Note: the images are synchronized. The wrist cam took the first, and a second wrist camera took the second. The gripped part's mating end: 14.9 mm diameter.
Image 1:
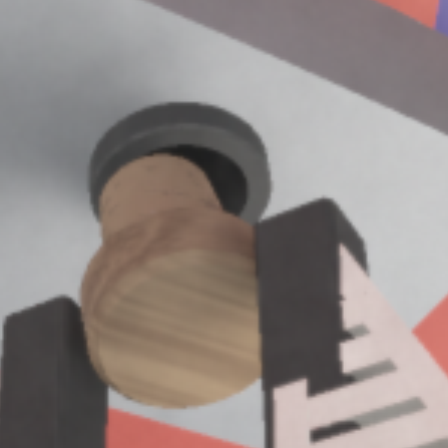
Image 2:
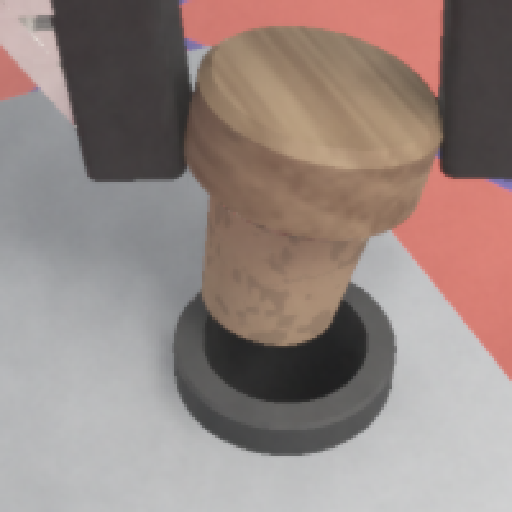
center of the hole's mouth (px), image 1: [181, 195]
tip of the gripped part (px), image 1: [156, 202]
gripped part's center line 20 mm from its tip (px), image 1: [186, 314]
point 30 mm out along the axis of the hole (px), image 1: [201, 400]
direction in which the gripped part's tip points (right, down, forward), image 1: [-0.16, -0.63, 0.76]
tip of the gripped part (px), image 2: [268, 296]
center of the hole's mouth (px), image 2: [285, 338]
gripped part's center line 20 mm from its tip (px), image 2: [315, 122]
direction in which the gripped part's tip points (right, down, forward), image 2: [-0.26, 0.67, 0.69]
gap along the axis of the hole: 2.6 mm
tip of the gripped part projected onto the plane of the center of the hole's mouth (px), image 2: [267, 315]
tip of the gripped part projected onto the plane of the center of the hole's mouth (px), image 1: [154, 187]
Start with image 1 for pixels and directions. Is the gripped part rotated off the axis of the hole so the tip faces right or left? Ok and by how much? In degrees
left, 6°
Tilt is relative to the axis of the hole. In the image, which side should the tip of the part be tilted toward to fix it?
Right
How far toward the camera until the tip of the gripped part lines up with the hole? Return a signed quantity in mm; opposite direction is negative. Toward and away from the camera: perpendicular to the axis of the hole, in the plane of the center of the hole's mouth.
-1.7
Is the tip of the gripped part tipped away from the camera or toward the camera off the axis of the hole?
away
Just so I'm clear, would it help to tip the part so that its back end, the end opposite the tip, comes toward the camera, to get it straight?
No
